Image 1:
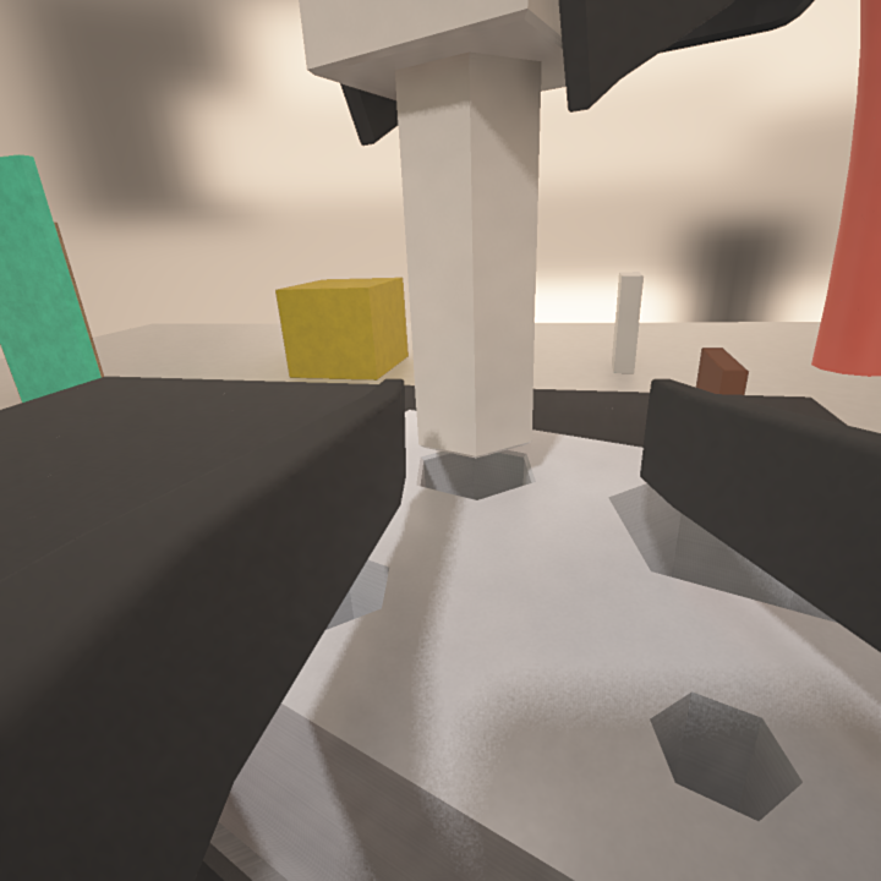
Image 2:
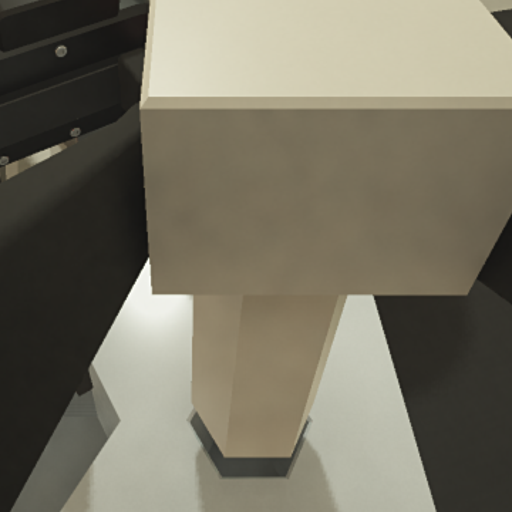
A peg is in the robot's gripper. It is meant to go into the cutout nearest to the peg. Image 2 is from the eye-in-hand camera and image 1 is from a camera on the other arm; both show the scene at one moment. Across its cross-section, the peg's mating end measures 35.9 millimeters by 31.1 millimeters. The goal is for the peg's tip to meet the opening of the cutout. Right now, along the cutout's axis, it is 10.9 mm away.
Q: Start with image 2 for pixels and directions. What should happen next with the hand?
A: It's lined up and straight, so slide it straight in.
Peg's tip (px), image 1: x=473, y=434
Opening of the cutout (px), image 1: x=474, y=468
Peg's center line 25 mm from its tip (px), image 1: x=472, y=350
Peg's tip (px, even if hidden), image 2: x=252, y=404
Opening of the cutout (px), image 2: x=249, y=420
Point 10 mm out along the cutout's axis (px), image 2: x=252, y=405
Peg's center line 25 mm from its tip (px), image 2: x=259, y=359
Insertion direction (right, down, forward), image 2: [0.00, 0.74, 0.67]
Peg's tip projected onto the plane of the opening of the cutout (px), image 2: x=249, y=421
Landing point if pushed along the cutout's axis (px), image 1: x=474, y=468
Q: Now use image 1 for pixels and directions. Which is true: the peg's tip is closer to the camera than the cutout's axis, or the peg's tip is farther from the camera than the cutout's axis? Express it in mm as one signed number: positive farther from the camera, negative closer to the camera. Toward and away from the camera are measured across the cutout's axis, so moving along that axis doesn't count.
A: 0.1
